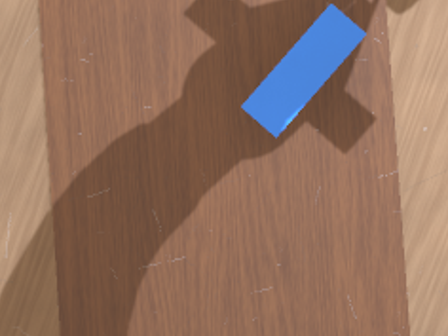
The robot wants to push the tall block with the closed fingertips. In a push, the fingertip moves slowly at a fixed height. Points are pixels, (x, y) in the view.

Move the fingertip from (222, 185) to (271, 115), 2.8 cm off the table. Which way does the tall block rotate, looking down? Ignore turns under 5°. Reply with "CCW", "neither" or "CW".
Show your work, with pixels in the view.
In the view, it goes mostly up.
The center of mass is at (300, 73).
The push's line passes through the center of mass.
Pushing up, through the center of mass, slides it with almost no turn.
Answer: neither
